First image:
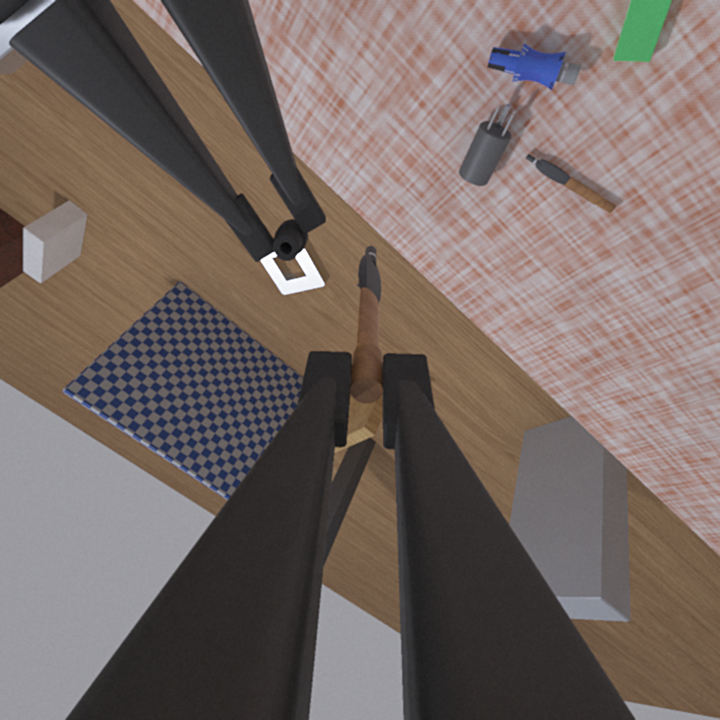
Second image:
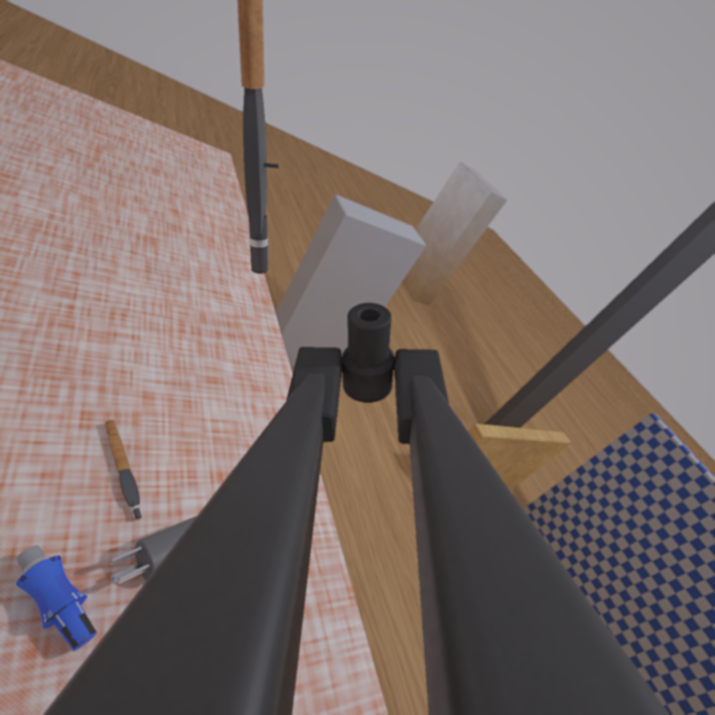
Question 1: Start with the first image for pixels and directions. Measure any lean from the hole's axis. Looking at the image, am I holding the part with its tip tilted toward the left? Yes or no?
No
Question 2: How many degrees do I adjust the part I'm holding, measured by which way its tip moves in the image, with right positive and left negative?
-3°
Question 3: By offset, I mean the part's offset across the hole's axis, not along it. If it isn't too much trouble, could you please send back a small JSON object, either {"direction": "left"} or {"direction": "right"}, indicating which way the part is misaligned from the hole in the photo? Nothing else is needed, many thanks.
{"direction": "right"}
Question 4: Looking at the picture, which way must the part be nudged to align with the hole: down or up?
Up
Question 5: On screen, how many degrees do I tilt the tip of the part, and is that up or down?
7°, down
